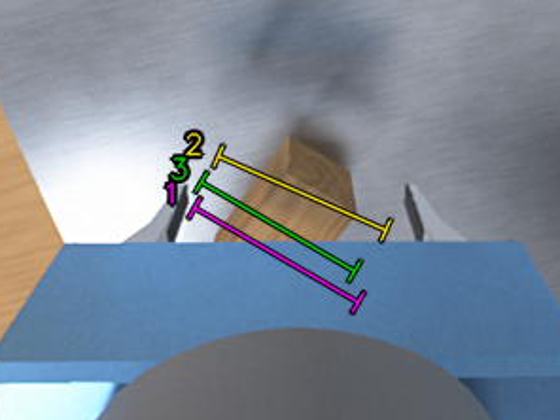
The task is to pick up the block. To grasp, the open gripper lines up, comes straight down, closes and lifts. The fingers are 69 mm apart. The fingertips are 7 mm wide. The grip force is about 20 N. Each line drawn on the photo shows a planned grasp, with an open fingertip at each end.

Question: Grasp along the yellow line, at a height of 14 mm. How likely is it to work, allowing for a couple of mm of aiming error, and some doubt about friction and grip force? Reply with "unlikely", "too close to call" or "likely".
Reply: likely
